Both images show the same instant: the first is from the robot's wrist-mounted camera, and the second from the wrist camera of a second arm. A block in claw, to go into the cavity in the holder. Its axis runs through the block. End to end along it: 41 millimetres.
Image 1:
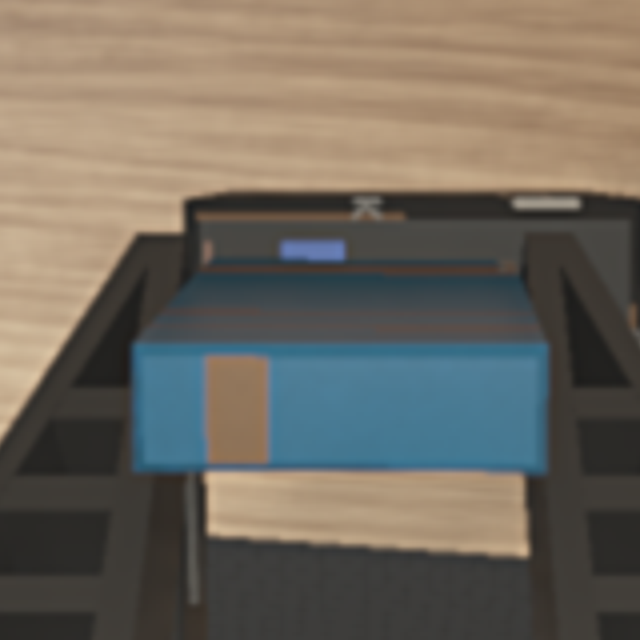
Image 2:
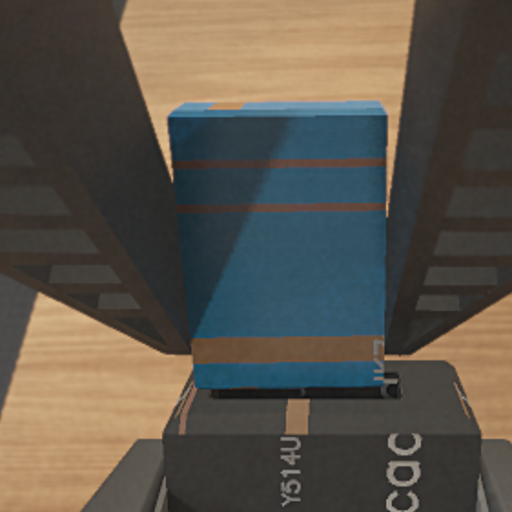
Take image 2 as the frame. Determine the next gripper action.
Tilt the block's rear end 5° away from the camera, pivoting on its leading end. Shift the block 2.3 mm right and 1.9 mm towards the camera. Then slide it straight in.
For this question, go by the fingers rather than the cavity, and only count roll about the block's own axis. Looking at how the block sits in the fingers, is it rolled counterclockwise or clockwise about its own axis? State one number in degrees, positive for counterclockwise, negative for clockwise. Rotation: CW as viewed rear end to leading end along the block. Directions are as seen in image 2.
0
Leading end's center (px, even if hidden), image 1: (361, 304)
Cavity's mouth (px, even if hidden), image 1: (387, 322)
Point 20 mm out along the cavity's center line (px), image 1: (387, 347)
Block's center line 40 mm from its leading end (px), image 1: (340, 407)
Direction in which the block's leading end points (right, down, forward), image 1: [0.02, -0.07, 1.00]
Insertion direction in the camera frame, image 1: [0.00, 0.02, 1.00]
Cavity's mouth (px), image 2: (306, 385)
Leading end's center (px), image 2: (291, 375)
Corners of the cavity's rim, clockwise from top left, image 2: (217, 371), (398, 372), (403, 399), (206, 399)
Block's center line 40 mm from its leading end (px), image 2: (279, 113)
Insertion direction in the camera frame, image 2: [-0.01, 0.95, 0.31]
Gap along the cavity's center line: 0.7 mm
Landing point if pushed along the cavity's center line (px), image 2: (291, 380)
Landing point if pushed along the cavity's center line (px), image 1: (361, 304)
